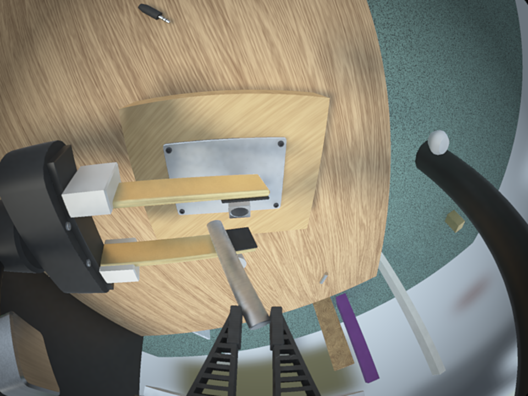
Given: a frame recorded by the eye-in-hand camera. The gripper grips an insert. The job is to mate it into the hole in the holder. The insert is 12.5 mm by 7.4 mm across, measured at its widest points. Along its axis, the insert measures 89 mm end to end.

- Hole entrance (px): x=239, y=212
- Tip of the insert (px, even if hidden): x=213, y=223
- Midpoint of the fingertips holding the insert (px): x=256, y=311
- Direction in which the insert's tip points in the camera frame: [-0.41, -0.50, 0.76]
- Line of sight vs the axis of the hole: 39°
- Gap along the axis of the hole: 3 mm
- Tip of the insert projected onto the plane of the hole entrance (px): x=214, y=220
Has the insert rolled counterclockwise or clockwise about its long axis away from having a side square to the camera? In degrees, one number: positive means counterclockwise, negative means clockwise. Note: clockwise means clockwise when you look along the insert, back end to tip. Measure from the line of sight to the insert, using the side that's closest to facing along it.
-10
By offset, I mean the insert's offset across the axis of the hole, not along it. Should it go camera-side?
Yes.
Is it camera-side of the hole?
No.
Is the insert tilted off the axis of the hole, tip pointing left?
Yes
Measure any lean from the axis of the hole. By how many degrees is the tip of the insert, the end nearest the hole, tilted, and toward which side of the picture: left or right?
16° to the left
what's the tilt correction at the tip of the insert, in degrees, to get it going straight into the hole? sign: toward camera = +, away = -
+3°
